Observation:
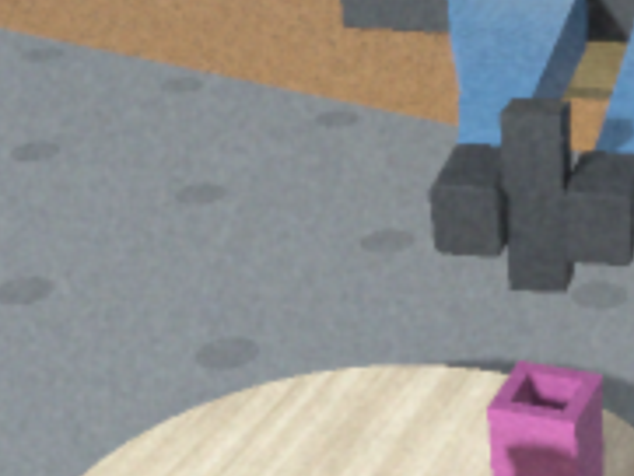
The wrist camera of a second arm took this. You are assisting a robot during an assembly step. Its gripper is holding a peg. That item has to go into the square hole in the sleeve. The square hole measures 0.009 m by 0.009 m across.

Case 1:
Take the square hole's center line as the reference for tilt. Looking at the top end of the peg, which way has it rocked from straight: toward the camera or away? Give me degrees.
Away from the camera, 8°

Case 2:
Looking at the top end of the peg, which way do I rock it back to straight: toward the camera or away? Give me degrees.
Toward the camera, 8°

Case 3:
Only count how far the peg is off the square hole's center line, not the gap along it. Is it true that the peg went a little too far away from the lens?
No

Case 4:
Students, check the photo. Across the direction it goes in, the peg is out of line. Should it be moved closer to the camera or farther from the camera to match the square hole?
Farther
